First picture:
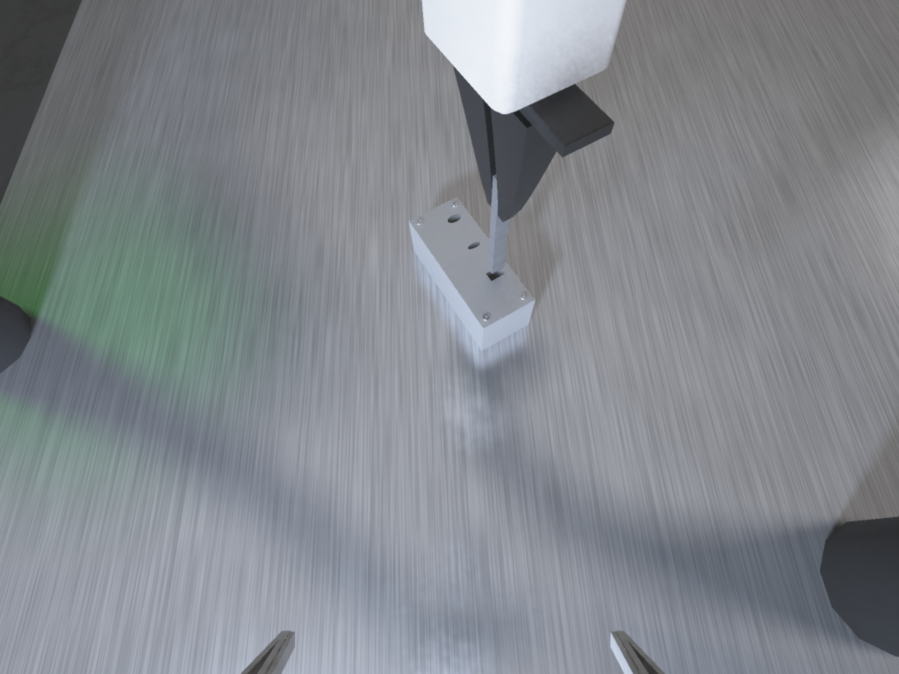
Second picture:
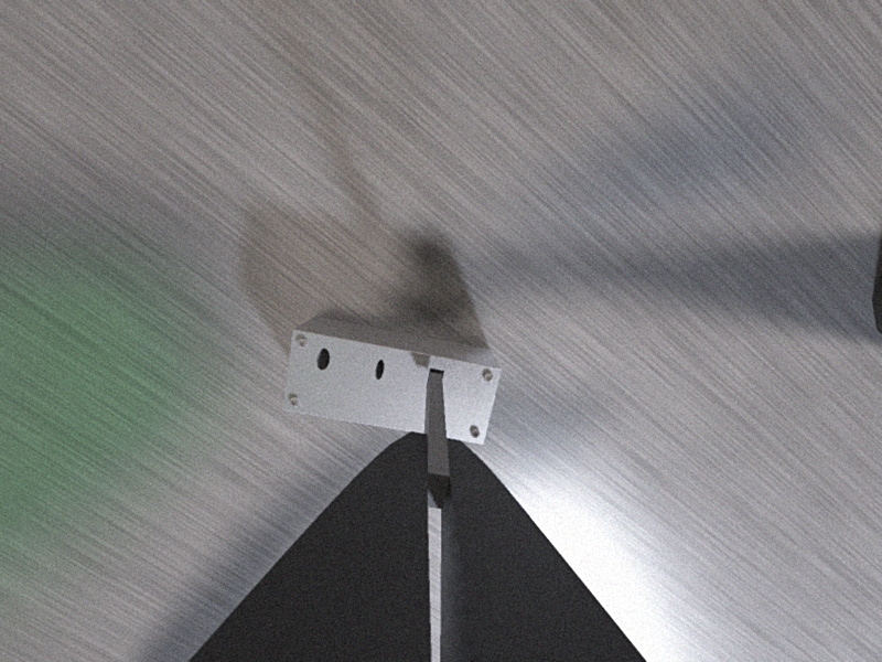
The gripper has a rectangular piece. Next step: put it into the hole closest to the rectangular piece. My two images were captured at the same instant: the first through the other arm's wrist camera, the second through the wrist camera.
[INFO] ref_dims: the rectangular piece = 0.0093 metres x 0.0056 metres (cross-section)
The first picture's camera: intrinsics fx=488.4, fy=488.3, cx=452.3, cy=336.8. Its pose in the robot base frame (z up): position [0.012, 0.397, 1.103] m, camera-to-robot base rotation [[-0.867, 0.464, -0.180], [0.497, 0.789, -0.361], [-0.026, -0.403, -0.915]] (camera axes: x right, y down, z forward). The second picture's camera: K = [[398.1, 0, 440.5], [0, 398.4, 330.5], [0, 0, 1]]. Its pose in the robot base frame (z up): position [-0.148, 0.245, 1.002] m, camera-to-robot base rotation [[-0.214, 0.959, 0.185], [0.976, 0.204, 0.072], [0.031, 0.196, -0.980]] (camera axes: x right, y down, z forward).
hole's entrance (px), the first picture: (495, 273)
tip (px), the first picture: (495, 267)
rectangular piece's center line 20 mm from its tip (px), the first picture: (497, 250)
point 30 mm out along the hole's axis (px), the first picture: (497, 248)
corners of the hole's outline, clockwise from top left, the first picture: (485, 273), (499, 266), (504, 274), (491, 281)
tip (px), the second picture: (434, 383)
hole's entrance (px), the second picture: (435, 379)
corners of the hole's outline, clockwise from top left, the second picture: (430, 367), (444, 370), (440, 391), (425, 389)
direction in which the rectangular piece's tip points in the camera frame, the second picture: [-0.02, -0.19, 0.98]
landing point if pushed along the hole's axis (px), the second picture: (433, 378)
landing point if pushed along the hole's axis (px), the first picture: (495, 272)
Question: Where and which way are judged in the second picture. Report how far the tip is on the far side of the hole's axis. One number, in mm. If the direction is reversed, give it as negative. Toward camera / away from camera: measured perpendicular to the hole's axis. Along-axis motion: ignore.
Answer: -0.6
